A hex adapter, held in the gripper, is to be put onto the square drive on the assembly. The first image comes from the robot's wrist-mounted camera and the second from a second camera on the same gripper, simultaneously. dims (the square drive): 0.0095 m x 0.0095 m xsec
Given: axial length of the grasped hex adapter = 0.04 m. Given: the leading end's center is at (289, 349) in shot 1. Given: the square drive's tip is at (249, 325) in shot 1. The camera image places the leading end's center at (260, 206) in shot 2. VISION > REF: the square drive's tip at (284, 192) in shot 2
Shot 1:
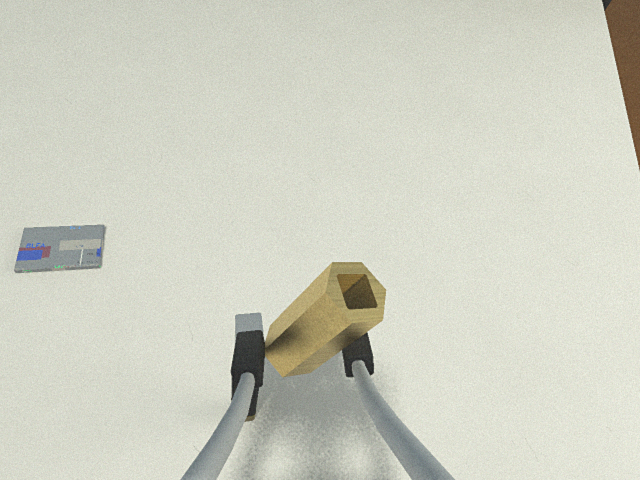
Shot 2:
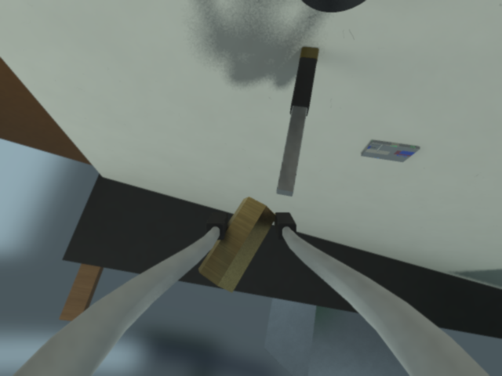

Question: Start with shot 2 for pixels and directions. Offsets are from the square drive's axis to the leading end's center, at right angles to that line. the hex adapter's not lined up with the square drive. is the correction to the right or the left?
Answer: to the right
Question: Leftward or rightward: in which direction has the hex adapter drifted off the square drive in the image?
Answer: Leftward
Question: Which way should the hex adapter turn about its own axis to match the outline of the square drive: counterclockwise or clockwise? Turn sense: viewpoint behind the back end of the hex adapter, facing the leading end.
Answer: clockwise
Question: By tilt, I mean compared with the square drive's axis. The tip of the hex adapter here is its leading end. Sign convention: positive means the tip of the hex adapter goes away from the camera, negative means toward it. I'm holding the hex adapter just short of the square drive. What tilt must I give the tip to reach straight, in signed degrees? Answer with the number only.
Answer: -2
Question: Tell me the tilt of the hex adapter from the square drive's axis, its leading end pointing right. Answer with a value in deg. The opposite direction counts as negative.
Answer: 19
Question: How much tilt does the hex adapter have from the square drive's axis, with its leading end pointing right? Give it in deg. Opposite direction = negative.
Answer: 19
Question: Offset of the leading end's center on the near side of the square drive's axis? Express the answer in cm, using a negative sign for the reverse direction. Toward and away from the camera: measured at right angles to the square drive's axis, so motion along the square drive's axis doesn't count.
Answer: 1.59
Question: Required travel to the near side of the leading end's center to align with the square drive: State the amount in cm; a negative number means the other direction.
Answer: -1.59
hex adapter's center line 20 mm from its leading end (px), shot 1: (319, 323)
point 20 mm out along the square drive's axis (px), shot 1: (251, 298)
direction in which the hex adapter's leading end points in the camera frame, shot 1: [-0.47, 0.53, 0.70]
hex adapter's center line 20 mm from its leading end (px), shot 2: (238, 241)
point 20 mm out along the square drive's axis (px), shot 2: (278, 226)
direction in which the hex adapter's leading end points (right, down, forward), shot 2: [0.52, -0.81, 0.27]
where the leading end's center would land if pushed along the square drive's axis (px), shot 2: (265, 180)
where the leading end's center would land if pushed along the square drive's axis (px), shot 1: (285, 366)
